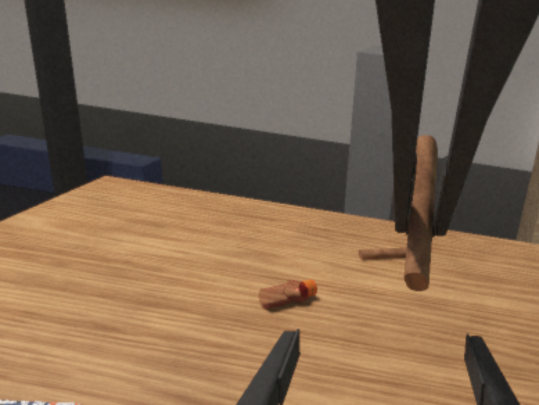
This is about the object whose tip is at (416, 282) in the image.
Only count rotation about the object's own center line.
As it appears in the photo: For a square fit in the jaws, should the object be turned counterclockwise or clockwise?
clockwise
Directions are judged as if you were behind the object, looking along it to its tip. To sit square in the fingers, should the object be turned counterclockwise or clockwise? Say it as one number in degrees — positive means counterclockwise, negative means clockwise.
16
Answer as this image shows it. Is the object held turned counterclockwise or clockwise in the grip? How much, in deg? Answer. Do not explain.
16° counterclockwise
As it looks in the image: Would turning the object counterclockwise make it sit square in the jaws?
no
